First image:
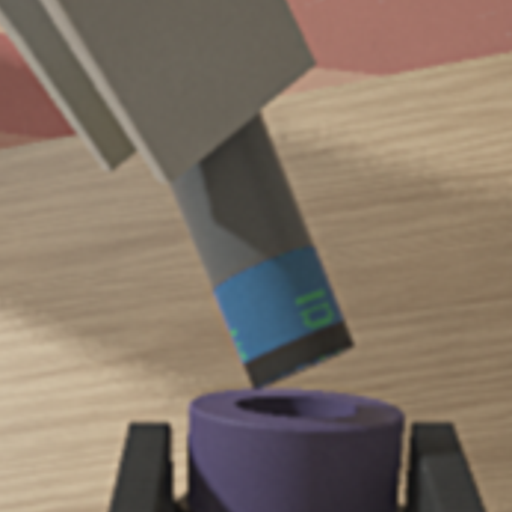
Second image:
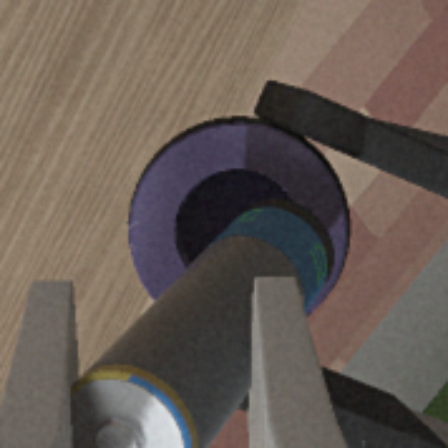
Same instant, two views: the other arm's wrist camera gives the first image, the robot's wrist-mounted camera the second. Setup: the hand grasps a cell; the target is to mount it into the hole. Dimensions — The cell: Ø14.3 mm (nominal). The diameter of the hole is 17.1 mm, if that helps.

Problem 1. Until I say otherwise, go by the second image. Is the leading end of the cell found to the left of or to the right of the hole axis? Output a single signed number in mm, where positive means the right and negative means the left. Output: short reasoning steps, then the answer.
Tip at x=282, y=249, hole at x=237, y=231
Gap along the axis ≈ 5.9 mm
Pushed straight in, it lands at x=281, y=246
Its miss has a component of 44.4 px to the right
Scale that way ≈ 7.42 px/mm
Offset = 44.4 / 7.42 = 6.0 mm
Answer: 6.0
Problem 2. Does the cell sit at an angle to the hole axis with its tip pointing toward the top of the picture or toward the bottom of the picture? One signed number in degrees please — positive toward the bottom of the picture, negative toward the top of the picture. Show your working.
Tip at x=282, y=249
50 mm back along its center line: x=122, y=439
If it were straight, that would be at x=293, y=280
The difference has a component of 169.1 px toward the bottom of the picture
At about 10.63 px/mm, that's 169.1 / 10.63 = 15.9 mm
Its rear end leans asin(15.9 / 50) = 19° that way, so its tip points toward the top of the picture
Answer: -19
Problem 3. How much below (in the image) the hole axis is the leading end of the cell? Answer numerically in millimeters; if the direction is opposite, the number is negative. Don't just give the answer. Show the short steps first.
Tip at x=282, y=249, hole at x=237, y=231
Gap along the axis ≈ 5.9 mm
Pushed straight in, it lands at x=281, y=246
Its miss has a component of 15.2 px toward the bottom of the picture
Scale that way ≈ 7.42 px/mm
Offset = 15.2 / 7.42 = 2.0 mm
Answer: 2.0
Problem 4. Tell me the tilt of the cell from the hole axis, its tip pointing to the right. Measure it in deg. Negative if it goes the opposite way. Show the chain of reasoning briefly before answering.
Tip at x=282, y=249
50 mm back along its center line: x=122, y=439
If it were straight, that would be at x=293, y=280
The difference has a component of 173.7 px to the left
At about 10.58 px/mm, that's 173.7 / 10.58 = 16.4 mm
Its rear end leans asin(16.4 / 50) = 19° that way, so its tip points to the right
Answer: 19
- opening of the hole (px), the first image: x=296, y=406
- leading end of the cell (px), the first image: x=305, y=369
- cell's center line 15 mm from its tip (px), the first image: x=260, y=259
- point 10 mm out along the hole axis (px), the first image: x=300, y=331
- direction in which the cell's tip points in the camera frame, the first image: [0.39, 0.92, 0.10]
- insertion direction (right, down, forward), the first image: [-0.04, 0.96, 0.29]
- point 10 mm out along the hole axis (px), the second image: x=236, y=235
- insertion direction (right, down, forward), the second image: [0.06, 0.03, 1.00]
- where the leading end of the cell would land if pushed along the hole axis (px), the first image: x=302, y=415
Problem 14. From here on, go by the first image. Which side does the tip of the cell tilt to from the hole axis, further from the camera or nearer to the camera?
nearer
